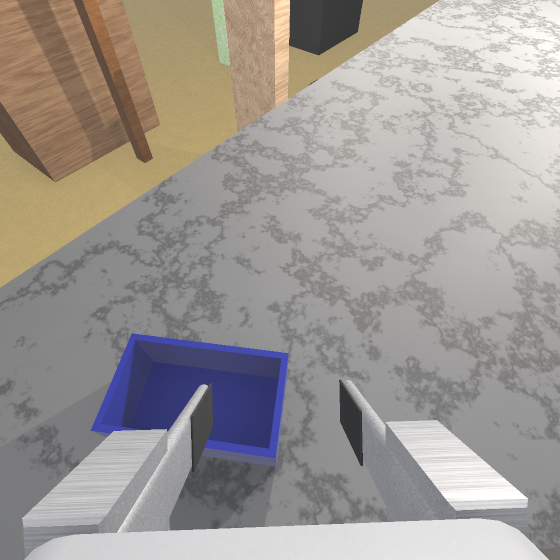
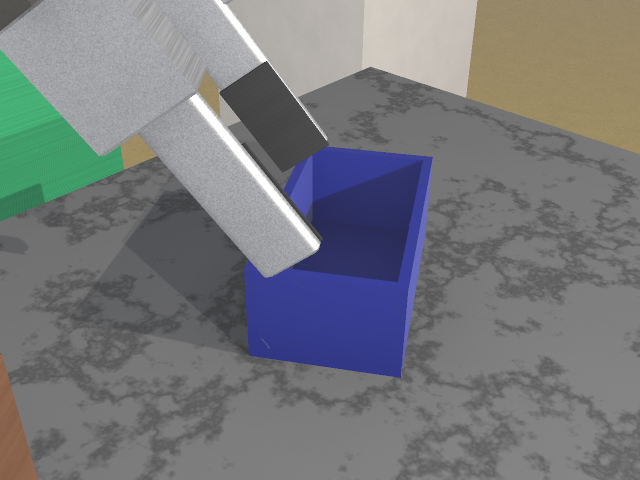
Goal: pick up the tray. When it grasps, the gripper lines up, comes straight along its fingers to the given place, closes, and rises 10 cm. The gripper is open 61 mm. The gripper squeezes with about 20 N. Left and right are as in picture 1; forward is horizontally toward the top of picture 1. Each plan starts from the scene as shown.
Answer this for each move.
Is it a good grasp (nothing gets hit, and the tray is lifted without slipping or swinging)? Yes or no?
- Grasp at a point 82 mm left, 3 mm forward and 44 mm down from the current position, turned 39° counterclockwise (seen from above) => Yes
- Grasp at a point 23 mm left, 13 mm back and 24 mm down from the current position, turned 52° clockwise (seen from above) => No
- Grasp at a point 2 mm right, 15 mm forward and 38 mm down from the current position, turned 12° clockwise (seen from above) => Yes
